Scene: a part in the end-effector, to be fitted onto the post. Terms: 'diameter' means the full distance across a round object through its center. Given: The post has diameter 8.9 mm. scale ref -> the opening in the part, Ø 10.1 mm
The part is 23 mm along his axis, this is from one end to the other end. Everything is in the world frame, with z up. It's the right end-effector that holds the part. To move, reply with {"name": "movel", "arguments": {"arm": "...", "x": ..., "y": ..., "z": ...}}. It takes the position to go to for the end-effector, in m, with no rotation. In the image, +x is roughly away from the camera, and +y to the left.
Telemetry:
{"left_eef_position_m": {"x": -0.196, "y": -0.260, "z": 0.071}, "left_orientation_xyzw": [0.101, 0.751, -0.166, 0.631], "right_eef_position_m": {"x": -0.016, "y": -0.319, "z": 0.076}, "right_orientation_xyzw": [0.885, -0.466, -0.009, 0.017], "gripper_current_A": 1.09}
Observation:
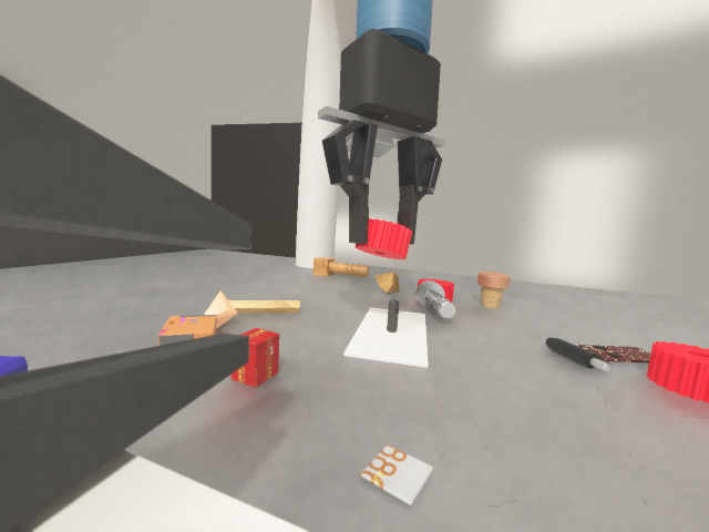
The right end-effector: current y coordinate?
-0.319 m
